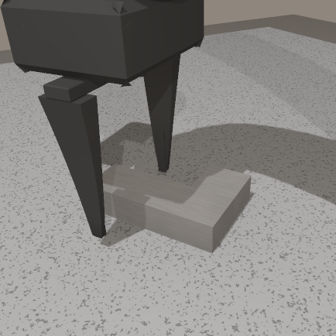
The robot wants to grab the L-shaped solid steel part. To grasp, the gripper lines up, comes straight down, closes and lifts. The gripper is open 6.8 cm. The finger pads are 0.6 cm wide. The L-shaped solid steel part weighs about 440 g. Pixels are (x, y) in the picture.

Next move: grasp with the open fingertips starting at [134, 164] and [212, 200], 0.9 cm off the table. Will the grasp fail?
Yes.
